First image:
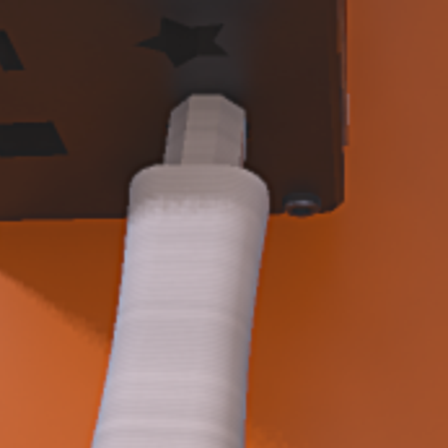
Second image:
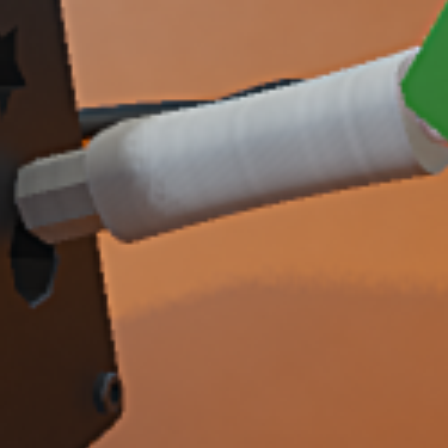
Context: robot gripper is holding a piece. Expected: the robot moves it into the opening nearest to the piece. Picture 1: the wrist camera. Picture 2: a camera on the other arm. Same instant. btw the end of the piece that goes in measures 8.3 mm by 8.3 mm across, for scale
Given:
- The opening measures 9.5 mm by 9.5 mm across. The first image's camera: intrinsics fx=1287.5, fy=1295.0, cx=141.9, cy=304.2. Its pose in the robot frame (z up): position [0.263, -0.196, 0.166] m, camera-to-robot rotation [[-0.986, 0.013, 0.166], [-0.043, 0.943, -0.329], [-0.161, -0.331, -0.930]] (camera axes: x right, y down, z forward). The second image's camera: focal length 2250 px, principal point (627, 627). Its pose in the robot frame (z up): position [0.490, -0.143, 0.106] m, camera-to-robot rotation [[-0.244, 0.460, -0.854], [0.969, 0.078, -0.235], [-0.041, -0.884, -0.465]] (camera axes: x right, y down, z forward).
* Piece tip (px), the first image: (209, 119)
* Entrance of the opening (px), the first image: (207, 133)
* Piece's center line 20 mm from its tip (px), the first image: (191, 265)
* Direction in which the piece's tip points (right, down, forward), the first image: [0.12, -0.83, 0.54]
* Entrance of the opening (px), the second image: (34, 256)
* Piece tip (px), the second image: (39, 202)
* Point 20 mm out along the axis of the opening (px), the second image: (206, 264)
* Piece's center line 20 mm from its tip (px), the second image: (198, 164)
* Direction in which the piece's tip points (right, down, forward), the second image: [-0.92, 0.13, 0.38]
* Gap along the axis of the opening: 1.2 mm
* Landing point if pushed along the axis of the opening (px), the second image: (29, 202)
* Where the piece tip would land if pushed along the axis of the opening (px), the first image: (209, 110)
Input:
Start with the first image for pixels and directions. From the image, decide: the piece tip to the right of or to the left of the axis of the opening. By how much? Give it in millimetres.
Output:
0.2 mm right
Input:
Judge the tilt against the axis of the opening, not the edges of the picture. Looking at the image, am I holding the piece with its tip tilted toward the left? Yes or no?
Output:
No
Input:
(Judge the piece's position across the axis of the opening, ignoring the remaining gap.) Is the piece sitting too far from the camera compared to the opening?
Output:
No
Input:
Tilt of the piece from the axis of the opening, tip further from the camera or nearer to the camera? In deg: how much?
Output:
14 degrees further
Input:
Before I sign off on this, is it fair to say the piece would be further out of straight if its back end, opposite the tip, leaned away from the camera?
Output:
No
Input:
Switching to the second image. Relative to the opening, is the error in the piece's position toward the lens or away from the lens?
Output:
Toward the lens
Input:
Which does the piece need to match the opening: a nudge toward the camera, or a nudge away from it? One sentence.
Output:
It needs a nudge away from the camera.
